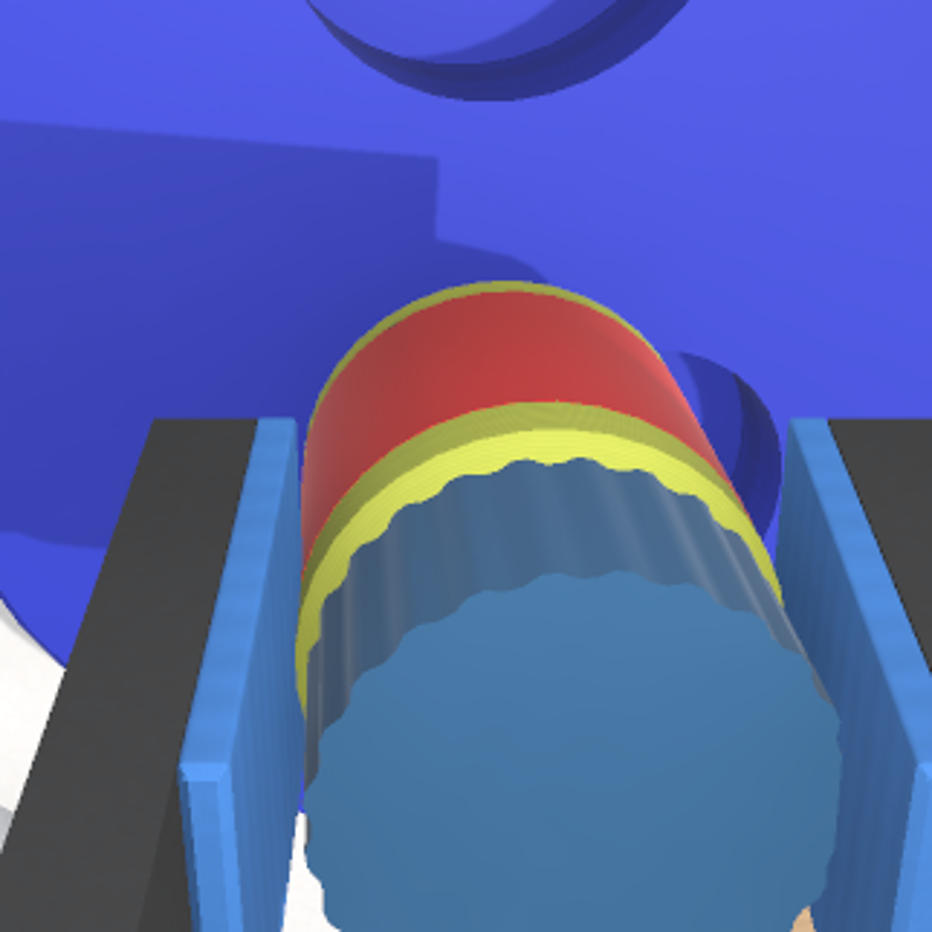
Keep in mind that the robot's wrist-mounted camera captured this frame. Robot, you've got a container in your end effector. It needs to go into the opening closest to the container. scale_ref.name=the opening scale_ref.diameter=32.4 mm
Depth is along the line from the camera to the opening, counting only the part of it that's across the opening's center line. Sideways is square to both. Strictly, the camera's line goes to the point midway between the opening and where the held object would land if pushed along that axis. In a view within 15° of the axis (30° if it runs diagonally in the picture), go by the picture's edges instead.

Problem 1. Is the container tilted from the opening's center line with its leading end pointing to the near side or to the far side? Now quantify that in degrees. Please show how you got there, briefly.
Leading end at [496, 452]
30 mm back along its center line: [550, 687]
If it were straight, that would be at [670, 751]
The difference has a component of 98.4 px to the near side
At about 11.97 px/mm, that's 98.4 / 11.97 = 8.2 mm
Its rear end leans asin(8.2 / 30) = 16° that way, so its leading end points to the far side
=> far side, 16°
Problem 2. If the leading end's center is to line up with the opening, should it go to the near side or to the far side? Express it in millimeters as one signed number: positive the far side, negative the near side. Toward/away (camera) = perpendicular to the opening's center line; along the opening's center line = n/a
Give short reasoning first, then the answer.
Leading end at [496, 452], opening at [602, 521]
Gap along the axis ≈ 4.6 mm
Pushed straight in, it lands at [475, 418]
Its miss has a component of 154.1 px to the near side
Scale that way ≈ 9.62 px/mm
Offset = 154.1 / 9.62 = 16.0 mm
=> 16.0
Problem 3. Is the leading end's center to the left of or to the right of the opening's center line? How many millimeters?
left, 4.2 mm
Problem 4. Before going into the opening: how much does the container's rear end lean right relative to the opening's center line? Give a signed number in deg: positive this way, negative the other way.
-7
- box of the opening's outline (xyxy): [411, 349, 781, 676]
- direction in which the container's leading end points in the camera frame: [-0.08, -0.29, 0.95]
